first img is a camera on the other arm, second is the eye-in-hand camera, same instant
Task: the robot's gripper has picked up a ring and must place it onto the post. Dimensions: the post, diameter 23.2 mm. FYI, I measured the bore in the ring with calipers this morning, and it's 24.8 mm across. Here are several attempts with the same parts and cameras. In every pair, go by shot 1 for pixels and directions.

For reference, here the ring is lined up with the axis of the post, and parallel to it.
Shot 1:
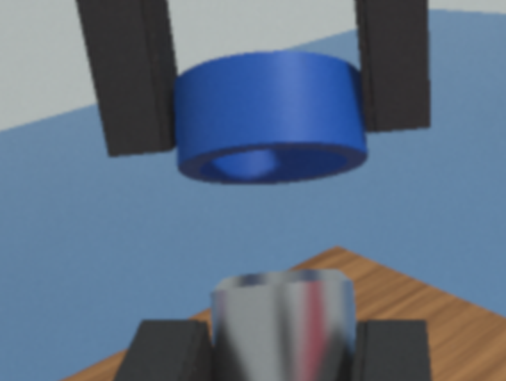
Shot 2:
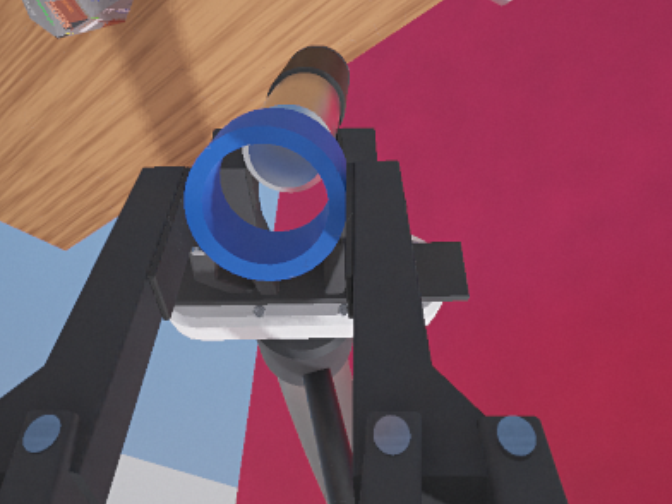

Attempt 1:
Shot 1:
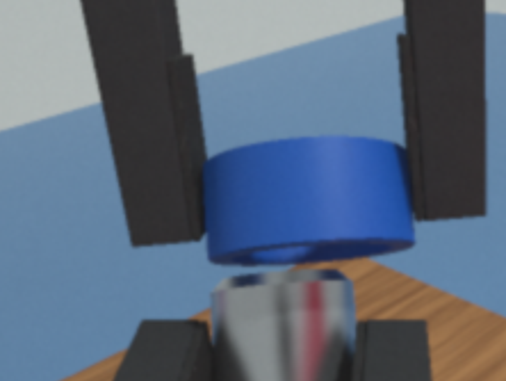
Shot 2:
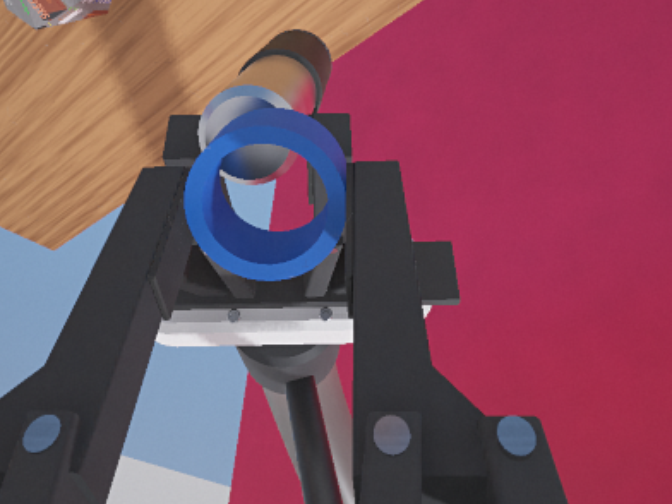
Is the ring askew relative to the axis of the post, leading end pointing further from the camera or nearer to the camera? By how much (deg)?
0°

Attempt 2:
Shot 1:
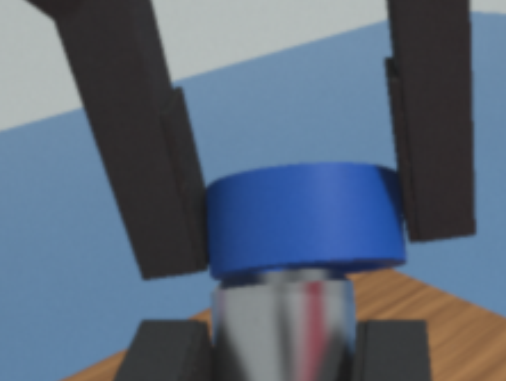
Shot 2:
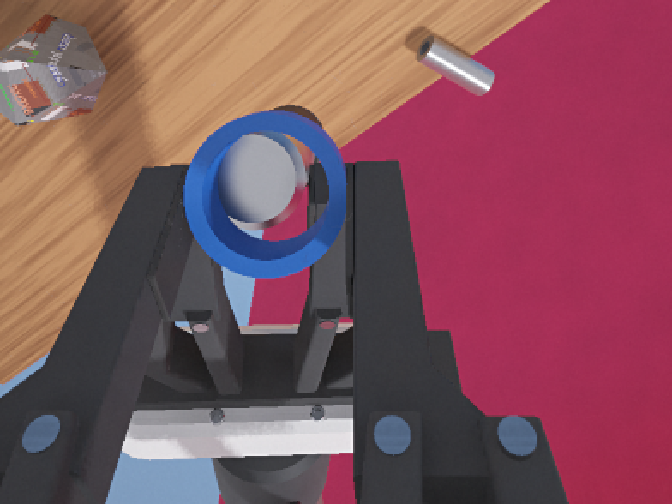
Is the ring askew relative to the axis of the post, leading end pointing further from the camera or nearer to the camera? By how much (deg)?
0°
